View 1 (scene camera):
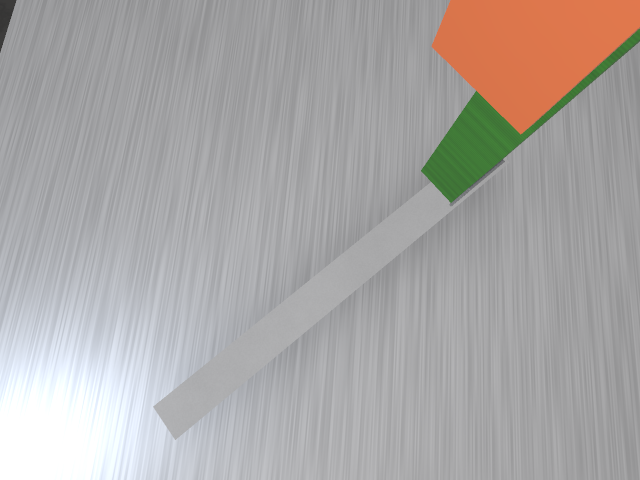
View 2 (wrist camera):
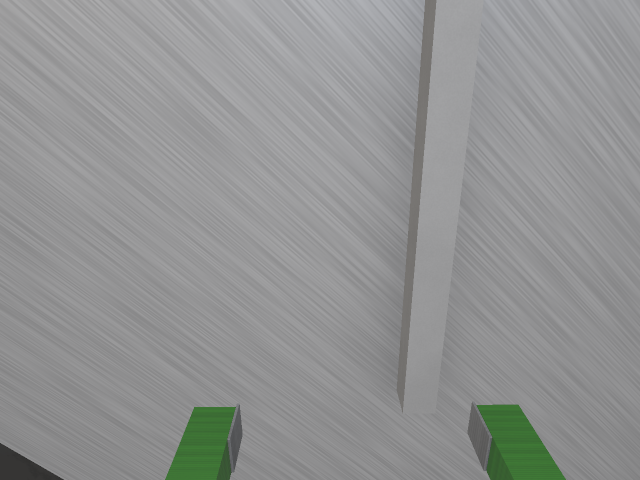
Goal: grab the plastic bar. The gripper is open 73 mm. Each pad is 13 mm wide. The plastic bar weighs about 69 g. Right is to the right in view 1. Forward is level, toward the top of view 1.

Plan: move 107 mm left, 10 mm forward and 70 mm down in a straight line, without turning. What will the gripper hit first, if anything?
Nothing
